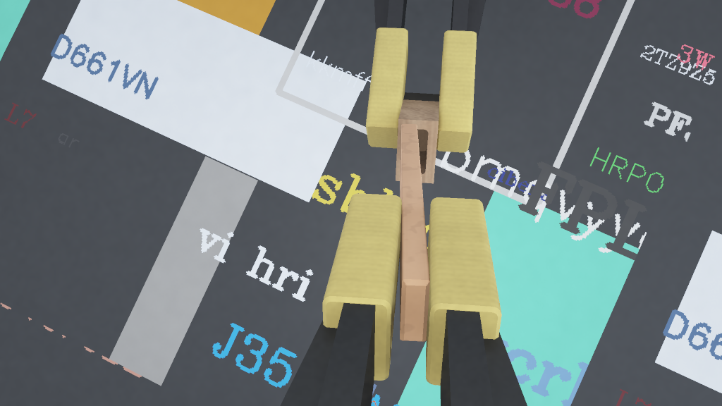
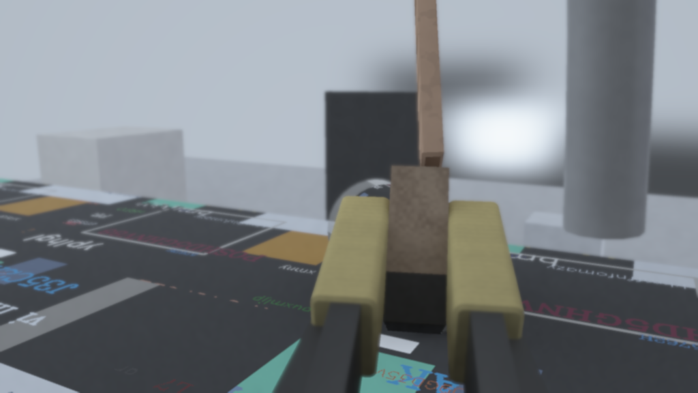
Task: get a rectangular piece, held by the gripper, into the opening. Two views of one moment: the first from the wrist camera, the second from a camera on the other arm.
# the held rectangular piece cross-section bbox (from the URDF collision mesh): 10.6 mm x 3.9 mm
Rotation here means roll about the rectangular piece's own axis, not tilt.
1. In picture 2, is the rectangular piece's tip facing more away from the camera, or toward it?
Toward

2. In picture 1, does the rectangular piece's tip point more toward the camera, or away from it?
Away
